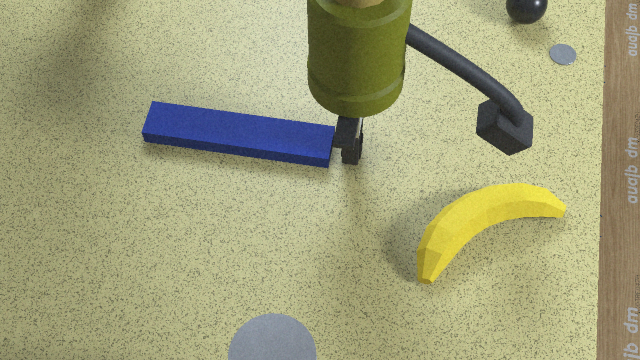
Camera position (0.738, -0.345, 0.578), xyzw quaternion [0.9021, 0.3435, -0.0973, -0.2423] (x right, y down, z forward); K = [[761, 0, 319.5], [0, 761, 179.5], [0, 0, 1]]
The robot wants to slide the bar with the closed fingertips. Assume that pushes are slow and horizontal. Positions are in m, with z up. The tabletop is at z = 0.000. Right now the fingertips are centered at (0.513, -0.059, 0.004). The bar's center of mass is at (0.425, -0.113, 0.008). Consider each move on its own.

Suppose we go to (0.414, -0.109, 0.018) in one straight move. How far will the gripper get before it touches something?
About 0.010 m

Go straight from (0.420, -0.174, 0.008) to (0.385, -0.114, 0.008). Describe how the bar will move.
It slides, and turns clockwise by about 35° (seen from above).

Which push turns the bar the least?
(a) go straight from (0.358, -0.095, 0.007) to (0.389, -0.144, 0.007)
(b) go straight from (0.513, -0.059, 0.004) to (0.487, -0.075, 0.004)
(b)

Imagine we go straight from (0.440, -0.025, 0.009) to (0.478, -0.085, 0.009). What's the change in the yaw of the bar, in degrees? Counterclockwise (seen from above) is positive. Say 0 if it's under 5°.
-20

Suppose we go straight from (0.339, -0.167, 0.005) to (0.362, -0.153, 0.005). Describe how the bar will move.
It slides along with almost no turn.
